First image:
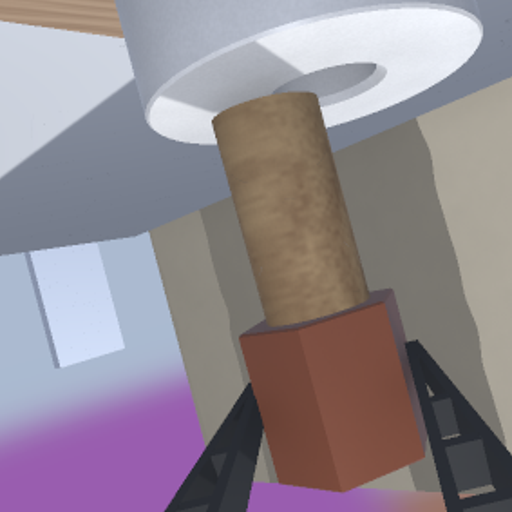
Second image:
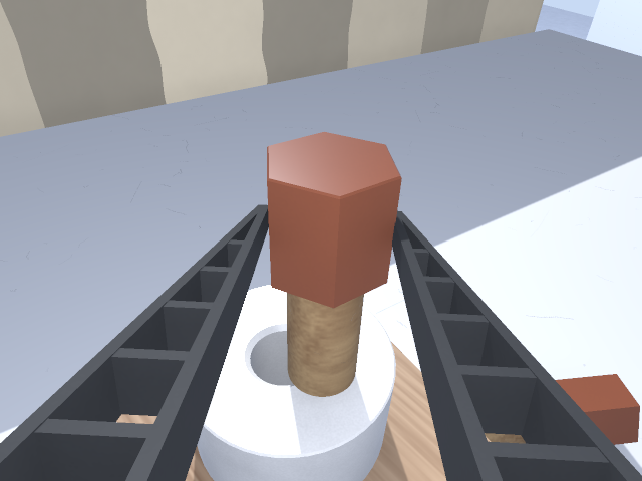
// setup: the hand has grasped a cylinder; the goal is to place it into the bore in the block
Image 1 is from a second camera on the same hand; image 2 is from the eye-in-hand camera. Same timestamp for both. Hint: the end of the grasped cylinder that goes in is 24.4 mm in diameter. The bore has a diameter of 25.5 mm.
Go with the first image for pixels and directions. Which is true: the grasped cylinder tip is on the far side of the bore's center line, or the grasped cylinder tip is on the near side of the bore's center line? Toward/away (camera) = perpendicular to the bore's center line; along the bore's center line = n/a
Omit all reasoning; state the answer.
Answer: Near side
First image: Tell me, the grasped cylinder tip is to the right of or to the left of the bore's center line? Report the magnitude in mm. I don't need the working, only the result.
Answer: Left, 15.0 mm
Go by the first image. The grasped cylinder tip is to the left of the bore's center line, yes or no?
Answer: Yes
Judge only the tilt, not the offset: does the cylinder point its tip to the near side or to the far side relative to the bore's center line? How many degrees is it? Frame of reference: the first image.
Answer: Near side, 2.9°
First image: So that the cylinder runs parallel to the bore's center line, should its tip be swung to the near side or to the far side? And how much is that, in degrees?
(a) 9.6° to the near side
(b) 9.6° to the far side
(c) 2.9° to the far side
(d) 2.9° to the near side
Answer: c
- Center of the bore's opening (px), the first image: (326,89)
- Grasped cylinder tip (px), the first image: (265,110)
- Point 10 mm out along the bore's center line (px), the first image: (337,129)
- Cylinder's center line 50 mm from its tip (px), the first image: (322,324)
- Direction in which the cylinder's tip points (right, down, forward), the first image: [-0.26, -0.96, -0.06]
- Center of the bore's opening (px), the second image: (283,353)
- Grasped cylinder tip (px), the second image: (321,368)
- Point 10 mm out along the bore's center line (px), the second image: (283,335)
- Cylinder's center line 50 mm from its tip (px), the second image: (326,256)
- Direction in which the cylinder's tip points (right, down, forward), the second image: [-0.03, 0.81, 0.58]
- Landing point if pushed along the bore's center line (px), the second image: (321,373)
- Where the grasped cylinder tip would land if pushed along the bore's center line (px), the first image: (261,96)
